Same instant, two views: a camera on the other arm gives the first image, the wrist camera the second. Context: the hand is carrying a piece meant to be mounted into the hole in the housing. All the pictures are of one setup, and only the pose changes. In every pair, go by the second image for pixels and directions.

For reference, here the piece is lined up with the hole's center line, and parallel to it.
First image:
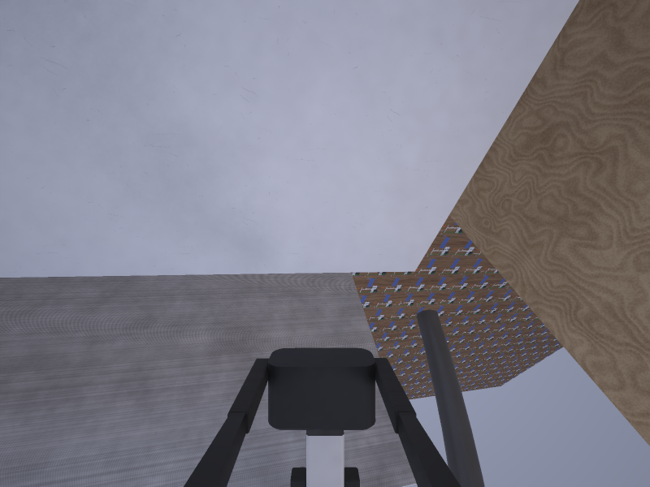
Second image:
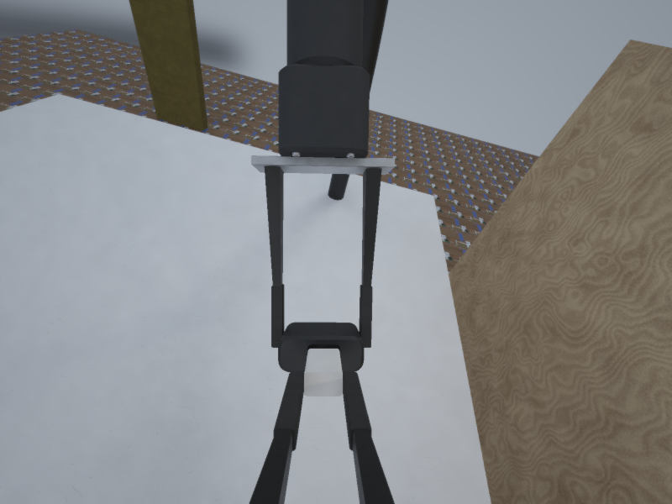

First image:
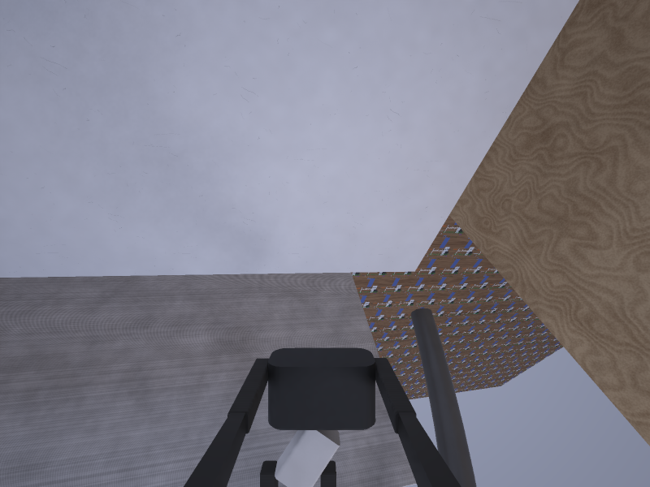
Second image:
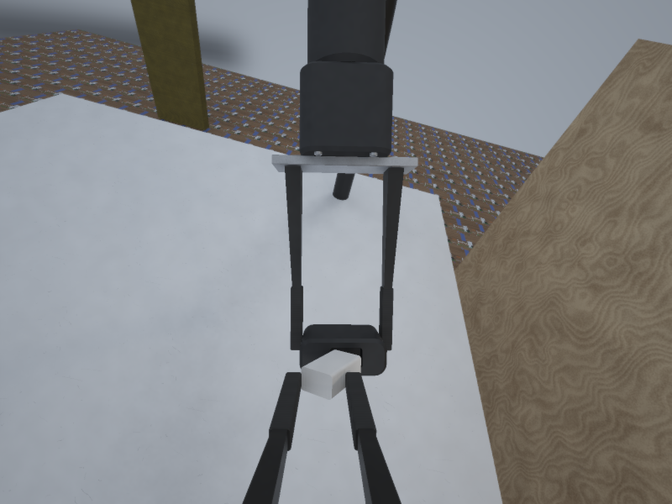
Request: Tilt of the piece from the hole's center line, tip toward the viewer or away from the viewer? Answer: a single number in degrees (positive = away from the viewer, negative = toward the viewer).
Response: +9
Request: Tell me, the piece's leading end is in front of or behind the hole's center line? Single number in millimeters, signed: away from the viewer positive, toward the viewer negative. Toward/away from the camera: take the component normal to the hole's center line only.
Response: 0
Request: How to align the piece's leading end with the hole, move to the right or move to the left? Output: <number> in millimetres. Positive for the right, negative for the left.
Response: 0
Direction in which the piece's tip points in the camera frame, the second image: [0.54, 0.01, 0.84]

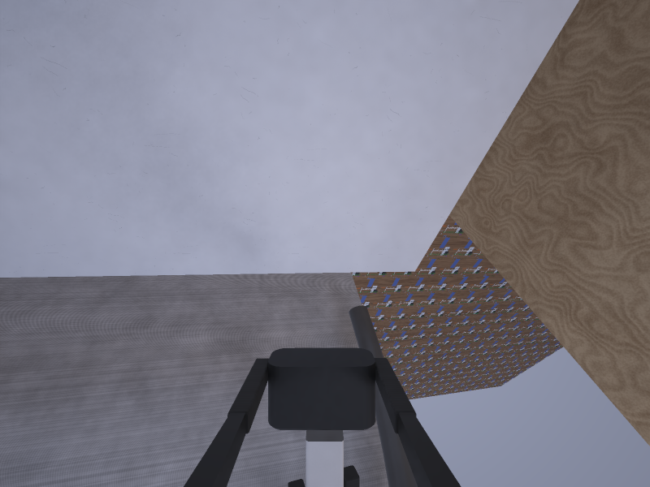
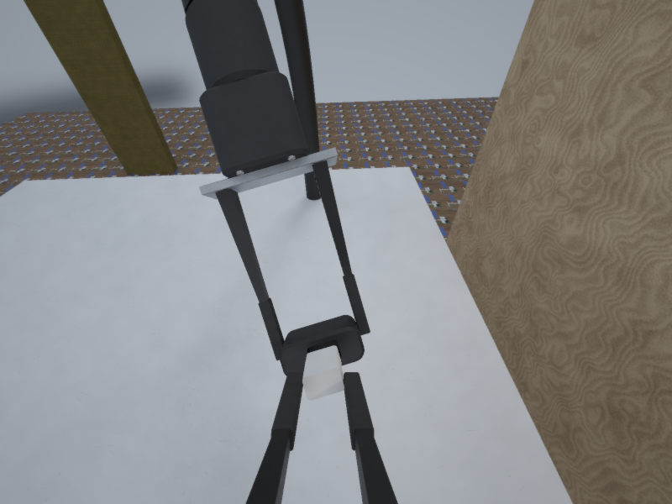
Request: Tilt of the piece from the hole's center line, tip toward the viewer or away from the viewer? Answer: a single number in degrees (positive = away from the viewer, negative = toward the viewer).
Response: 0
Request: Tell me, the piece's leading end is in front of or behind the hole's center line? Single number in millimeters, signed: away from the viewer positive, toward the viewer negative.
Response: 0
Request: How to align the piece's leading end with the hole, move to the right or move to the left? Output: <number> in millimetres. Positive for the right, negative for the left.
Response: 0
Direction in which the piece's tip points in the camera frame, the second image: [-0.02, -0.02, 1.00]

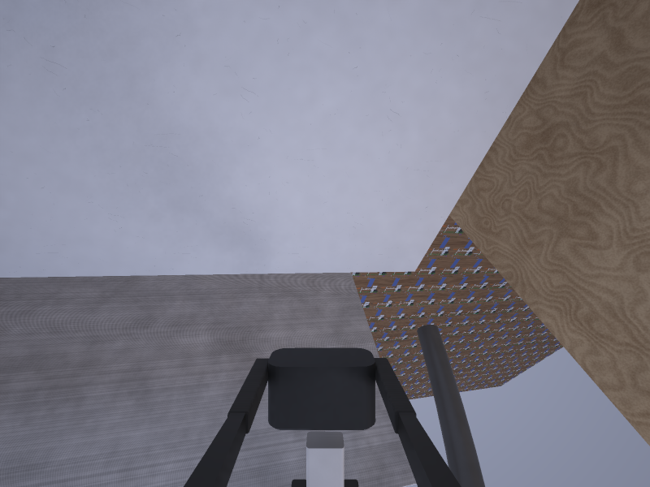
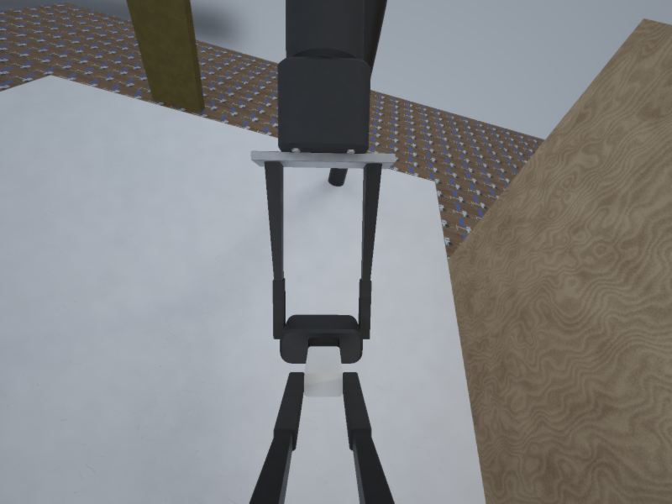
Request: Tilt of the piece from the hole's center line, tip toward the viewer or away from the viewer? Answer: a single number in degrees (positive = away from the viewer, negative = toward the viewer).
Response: 0
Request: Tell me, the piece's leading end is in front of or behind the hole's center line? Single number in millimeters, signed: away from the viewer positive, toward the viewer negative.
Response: 0
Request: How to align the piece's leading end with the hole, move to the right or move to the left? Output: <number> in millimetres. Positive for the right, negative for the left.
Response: 0
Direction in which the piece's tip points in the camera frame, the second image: [-0.02, -0.08, 1.00]
